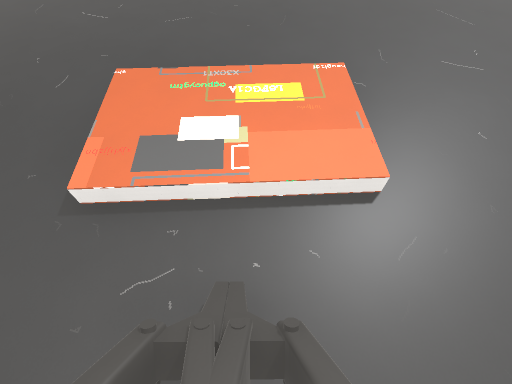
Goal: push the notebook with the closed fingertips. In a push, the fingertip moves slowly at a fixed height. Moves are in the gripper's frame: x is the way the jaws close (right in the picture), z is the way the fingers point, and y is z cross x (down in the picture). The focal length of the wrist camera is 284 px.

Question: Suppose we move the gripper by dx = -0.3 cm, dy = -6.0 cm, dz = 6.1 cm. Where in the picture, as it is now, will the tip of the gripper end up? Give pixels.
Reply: (231, 140)

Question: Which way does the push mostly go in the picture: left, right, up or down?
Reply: up

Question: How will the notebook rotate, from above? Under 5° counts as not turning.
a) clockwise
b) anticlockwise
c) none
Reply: c
